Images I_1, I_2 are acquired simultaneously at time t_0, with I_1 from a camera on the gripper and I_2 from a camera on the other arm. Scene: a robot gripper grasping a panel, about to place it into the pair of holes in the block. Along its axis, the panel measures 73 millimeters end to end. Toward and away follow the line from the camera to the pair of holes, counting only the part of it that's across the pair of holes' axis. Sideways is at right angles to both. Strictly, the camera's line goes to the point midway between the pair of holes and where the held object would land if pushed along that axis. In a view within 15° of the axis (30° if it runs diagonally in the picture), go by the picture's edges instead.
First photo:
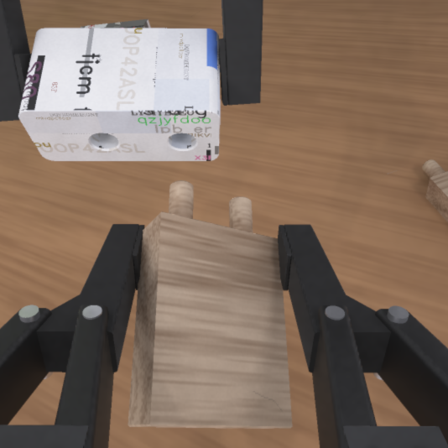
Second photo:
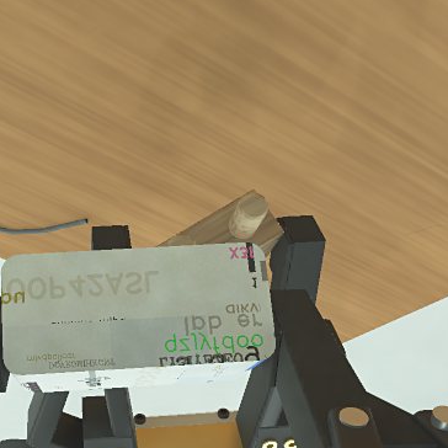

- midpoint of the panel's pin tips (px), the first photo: (211, 193)
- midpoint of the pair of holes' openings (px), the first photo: (143, 142)
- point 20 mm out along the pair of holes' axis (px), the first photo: (139, 203)
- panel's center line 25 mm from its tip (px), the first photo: (211, 261)
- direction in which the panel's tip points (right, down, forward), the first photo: [0.01, -0.90, 0.43]
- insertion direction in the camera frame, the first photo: [0.00, -0.91, 0.42]
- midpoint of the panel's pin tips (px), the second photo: (218, 226)
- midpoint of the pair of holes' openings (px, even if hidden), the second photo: (150, 326)
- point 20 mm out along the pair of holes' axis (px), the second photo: (144, 342)
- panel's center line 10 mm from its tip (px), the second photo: (212, 239)
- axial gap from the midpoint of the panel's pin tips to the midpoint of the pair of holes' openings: 2.9 mm
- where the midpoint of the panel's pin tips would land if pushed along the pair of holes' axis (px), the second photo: (220, 222)
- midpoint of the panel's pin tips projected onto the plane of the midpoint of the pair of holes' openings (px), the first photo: (211, 186)
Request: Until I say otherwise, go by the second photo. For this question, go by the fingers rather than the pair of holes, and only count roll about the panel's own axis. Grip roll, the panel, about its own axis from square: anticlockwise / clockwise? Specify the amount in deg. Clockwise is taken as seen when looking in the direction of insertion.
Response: clockwise, 28 deg
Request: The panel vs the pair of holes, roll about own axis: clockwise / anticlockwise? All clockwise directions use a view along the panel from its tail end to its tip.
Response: clockwise
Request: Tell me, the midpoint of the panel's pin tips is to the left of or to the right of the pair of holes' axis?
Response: right
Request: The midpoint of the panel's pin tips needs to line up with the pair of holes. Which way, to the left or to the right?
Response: left
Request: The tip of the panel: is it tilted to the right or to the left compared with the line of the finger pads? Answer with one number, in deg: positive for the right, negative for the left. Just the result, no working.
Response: 0
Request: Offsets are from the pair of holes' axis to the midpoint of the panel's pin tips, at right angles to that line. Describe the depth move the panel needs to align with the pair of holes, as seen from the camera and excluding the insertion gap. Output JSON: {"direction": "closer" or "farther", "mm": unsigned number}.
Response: {"direction": "closer", "mm": 33.1}
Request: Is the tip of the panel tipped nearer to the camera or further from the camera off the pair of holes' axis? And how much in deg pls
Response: further, 1 deg
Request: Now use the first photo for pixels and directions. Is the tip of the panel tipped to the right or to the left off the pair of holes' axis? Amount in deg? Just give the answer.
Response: 0 deg
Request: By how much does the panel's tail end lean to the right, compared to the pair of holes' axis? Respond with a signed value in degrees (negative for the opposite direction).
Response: 0
